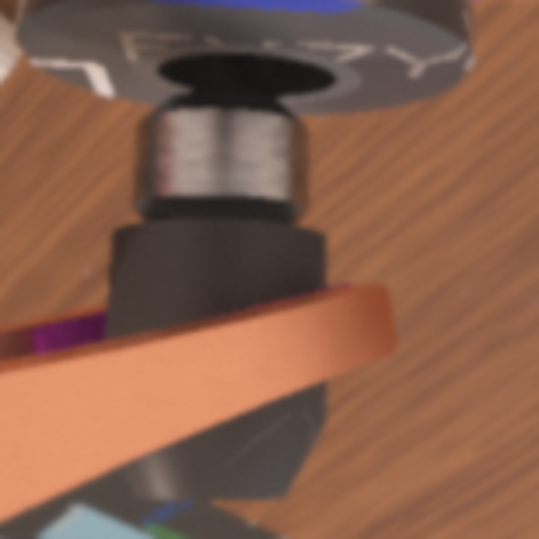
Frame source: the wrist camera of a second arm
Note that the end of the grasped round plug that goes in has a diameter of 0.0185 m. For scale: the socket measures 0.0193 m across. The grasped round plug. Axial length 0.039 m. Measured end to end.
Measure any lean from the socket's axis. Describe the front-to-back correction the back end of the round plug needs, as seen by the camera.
Leaning away from the camera
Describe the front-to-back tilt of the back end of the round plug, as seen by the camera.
Leaning toward the camera
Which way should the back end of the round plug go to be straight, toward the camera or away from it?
Away from the camera, by 2°.
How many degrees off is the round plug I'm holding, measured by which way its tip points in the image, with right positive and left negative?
-2°
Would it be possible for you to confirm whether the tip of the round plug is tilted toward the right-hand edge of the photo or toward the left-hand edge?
It is tilted toward the left-hand edge.
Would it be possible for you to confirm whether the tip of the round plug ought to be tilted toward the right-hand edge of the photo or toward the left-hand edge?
It ought to be tilted toward the right-hand edge.
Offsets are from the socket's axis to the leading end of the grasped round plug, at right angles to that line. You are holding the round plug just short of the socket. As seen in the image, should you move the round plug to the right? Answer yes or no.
Yes
